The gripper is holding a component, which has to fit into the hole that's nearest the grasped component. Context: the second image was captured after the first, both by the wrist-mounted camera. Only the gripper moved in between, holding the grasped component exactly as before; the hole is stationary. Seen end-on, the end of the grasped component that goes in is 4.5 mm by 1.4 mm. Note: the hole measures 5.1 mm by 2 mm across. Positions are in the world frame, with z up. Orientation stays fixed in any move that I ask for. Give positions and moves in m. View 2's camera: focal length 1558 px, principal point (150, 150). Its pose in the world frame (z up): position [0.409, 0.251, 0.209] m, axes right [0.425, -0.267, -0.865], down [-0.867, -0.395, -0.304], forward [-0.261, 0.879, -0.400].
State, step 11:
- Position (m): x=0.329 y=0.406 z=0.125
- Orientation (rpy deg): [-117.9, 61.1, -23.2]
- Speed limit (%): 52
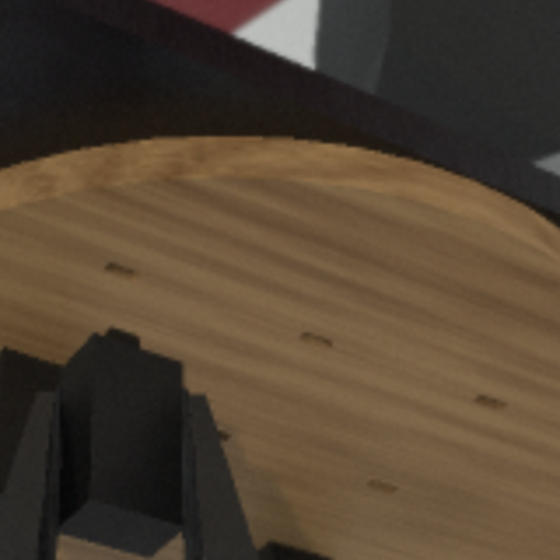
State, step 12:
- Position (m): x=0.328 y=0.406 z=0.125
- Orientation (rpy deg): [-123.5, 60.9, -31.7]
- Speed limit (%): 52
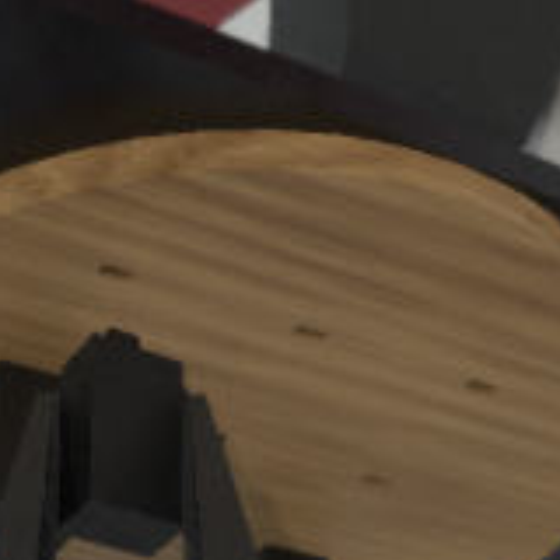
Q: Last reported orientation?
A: [-123.5, 60.9, -31.7]

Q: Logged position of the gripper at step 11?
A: x=0.329 y=0.406 z=0.125
